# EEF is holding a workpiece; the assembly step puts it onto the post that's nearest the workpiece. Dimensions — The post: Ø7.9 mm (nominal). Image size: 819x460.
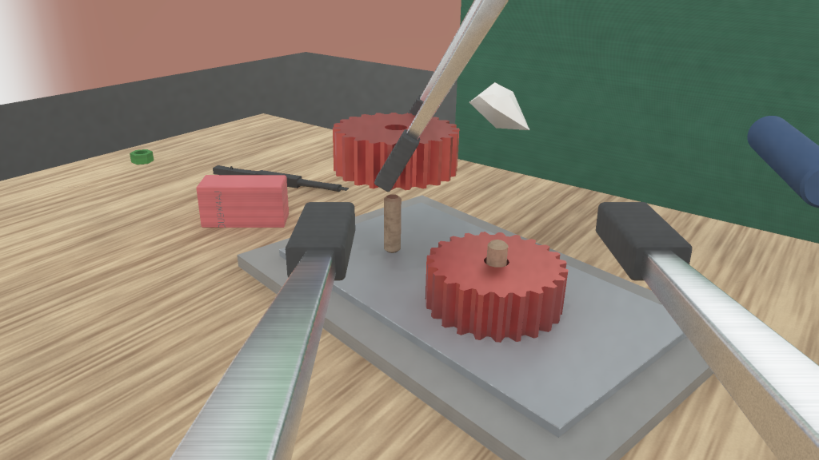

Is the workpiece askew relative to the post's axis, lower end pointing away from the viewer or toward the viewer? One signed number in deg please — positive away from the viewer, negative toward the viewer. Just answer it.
-1

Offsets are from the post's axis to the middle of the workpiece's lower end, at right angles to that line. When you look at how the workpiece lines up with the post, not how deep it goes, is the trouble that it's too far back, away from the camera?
Yes
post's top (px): (392, 196)
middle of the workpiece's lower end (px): (395, 169)
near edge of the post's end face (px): (392, 198)
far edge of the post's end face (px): (392, 194)
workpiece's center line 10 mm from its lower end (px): (395, 147)
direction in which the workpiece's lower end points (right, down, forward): [-0.02, 0.92, 0.40]
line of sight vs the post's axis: 68 degrees
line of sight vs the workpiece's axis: 72 degrees
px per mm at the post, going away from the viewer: 0.8

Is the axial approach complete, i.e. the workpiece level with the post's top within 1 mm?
no
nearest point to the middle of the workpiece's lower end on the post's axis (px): (392, 170)
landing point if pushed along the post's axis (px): (395, 195)
